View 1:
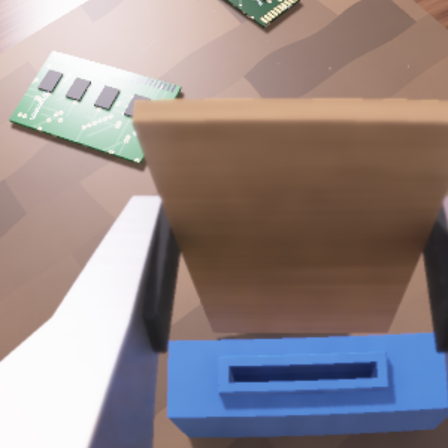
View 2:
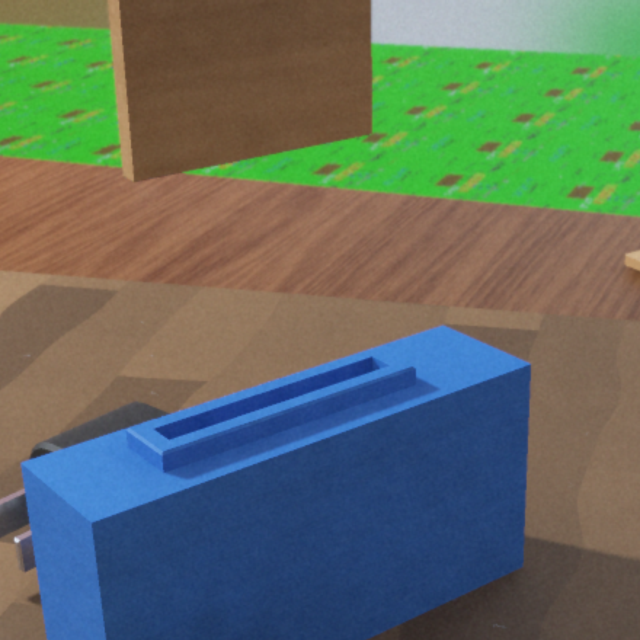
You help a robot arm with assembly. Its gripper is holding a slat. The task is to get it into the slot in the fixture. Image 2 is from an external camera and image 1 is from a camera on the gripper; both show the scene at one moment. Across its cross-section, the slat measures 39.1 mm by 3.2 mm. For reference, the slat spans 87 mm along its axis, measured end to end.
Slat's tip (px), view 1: (300, 326)
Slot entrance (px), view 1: (303, 372)
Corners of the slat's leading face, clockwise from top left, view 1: (213, 319), (387, 319), (387, 333), (213, 332)
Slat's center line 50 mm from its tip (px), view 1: (301, 238)
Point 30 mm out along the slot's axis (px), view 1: (303, 342)
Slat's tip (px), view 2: (253, 155)
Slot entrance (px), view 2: (276, 395)
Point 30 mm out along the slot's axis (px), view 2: (266, 205)
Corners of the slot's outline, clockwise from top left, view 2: (152, 428), (372, 356), (390, 365), (169, 440)
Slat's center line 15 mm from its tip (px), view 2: (248, 46)
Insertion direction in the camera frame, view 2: [0.03, 0.89, 0.45]
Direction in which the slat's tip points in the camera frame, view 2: [0.02, 0.89, 0.45]
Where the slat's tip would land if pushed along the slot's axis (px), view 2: (266, 393)
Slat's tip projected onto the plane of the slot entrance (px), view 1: (300, 366)

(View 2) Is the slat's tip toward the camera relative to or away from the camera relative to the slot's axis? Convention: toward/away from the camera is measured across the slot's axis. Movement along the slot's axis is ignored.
Away

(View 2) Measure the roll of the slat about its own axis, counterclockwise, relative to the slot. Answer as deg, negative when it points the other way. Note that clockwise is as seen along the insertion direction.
-2

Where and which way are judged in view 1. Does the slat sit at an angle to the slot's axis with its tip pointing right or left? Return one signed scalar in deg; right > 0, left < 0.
0
